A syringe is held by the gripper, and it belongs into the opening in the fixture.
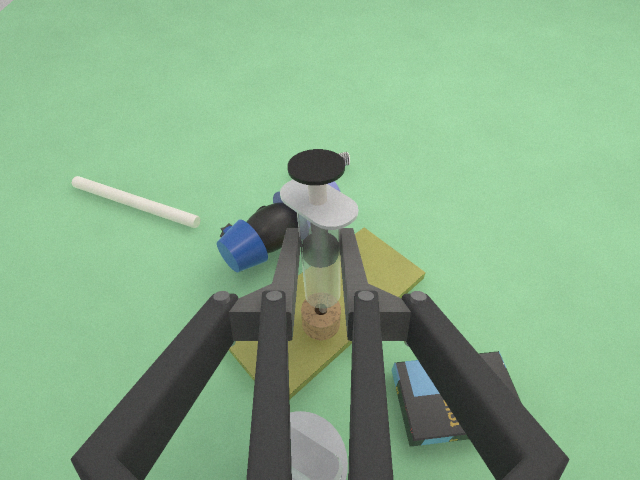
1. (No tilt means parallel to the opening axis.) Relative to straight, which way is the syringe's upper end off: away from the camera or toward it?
Its upper end is off away from the camera.
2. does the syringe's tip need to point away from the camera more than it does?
yes
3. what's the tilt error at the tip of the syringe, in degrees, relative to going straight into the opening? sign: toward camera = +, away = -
+5°
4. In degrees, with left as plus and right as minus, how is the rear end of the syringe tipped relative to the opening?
+2°
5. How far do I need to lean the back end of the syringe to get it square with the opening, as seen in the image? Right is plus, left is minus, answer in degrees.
2°
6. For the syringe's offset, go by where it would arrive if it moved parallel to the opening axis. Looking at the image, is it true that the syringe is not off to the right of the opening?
No
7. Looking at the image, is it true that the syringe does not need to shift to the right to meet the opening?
Yes
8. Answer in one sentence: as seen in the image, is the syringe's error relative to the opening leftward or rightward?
Its error is rightward.
